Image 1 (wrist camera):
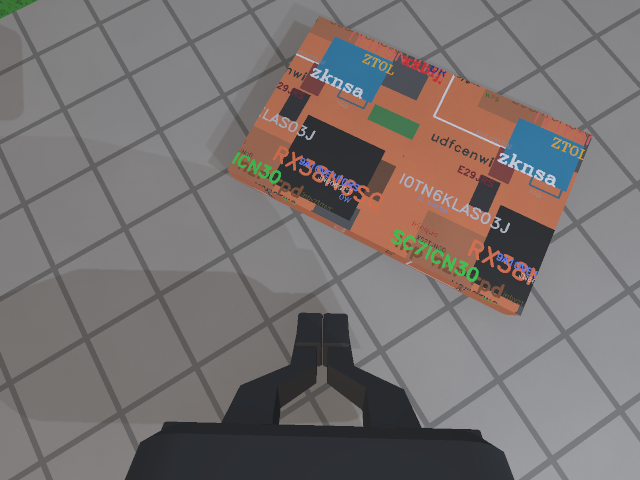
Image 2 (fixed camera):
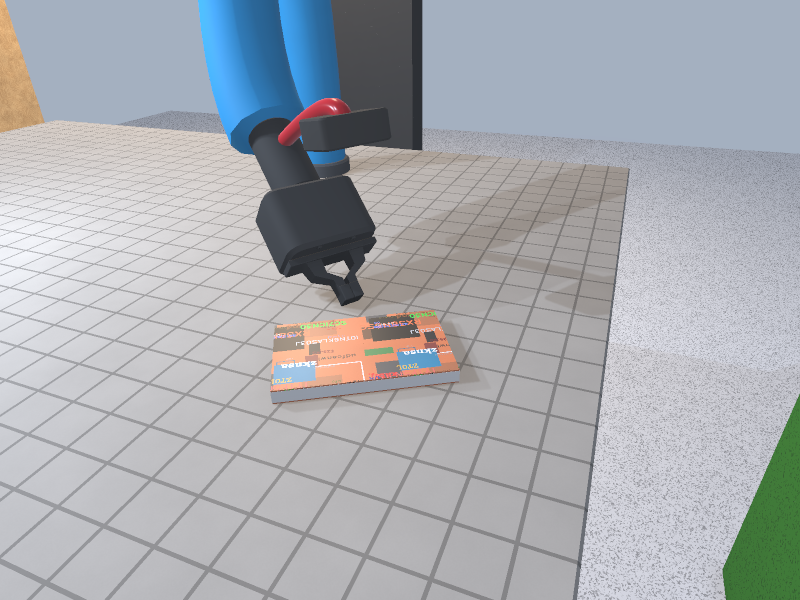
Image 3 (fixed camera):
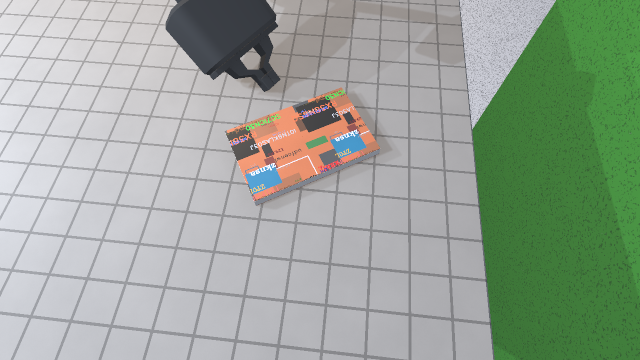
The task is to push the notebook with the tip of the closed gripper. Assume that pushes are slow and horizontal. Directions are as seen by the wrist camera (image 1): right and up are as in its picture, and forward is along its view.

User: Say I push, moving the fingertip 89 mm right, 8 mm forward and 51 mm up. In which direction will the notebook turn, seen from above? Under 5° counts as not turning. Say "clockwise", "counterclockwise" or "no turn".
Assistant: counterclockwise
